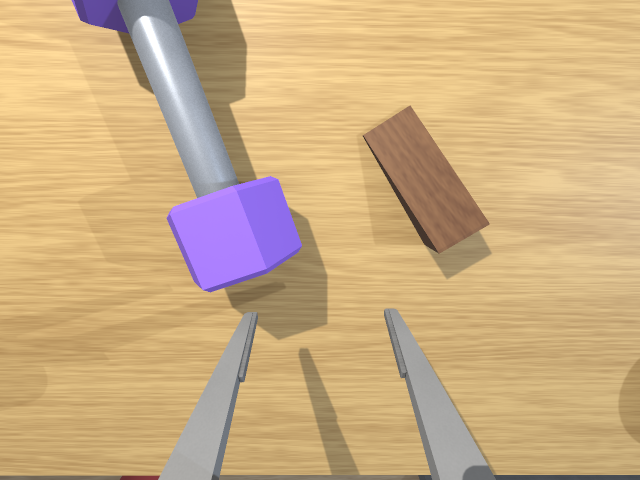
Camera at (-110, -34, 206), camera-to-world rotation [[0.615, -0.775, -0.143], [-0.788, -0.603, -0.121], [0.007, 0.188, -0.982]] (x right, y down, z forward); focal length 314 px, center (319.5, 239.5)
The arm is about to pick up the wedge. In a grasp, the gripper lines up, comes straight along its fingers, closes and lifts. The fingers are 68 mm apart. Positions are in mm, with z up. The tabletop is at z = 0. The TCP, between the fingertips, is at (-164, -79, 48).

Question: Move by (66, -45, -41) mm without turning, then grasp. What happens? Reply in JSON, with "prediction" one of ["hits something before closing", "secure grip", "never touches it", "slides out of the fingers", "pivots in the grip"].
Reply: {"prediction": "never touches it"}

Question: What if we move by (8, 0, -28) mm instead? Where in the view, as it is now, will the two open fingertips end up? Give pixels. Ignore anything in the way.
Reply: (274, 285) and (383, 282)

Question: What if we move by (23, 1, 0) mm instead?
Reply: (282, 281) and (410, 278)

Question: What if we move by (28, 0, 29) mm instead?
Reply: (282, 295) and (439, 291)

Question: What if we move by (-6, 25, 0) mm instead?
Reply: (212, 295) and (340, 292)

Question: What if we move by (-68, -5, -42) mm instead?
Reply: (217, 365) and (314, 363)

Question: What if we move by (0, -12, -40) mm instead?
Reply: (283, 299) and (385, 297)

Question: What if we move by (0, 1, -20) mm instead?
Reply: (262, 299) and (375, 296)

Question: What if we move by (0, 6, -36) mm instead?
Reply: (261, 285) and (365, 283)
